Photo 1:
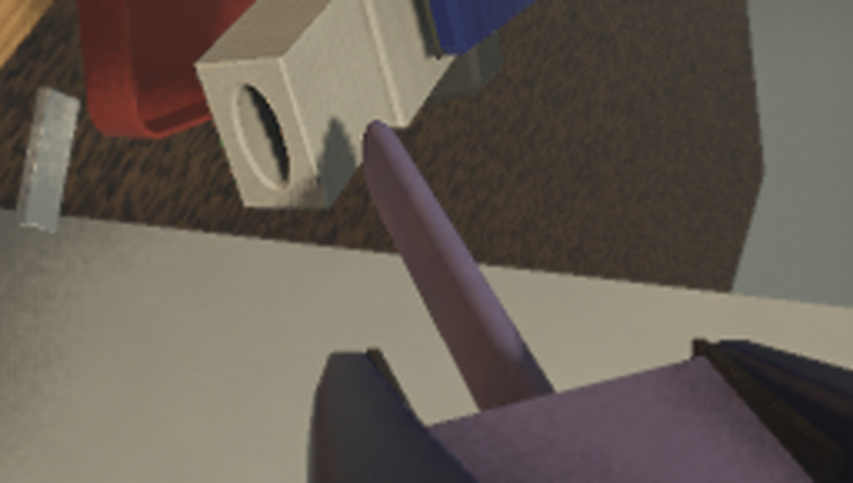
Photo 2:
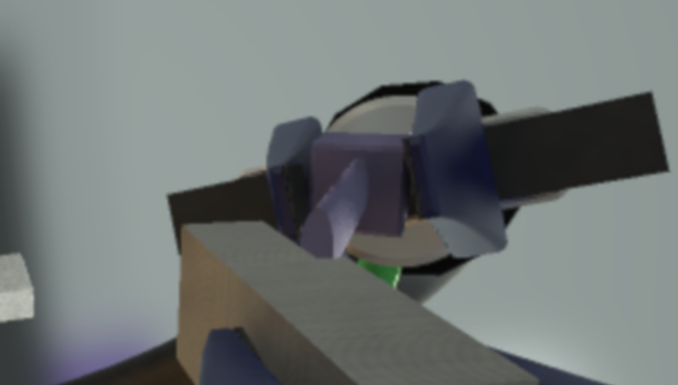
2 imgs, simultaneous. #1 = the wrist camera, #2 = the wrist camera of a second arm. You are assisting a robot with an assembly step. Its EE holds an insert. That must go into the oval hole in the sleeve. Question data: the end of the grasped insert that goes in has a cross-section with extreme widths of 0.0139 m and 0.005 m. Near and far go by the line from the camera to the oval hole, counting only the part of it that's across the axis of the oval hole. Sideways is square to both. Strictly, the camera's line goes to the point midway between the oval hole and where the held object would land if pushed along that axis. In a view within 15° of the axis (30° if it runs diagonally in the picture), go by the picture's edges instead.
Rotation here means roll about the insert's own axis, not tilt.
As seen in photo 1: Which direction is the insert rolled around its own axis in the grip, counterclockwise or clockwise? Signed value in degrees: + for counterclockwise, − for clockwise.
15.9
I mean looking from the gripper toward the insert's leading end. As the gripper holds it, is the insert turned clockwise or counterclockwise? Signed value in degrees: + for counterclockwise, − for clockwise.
15.9
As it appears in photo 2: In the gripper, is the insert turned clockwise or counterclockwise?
Clockwise
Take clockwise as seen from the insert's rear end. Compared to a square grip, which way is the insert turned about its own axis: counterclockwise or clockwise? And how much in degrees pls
Counterclockwise, 15.9 degrees
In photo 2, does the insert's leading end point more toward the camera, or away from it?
Toward
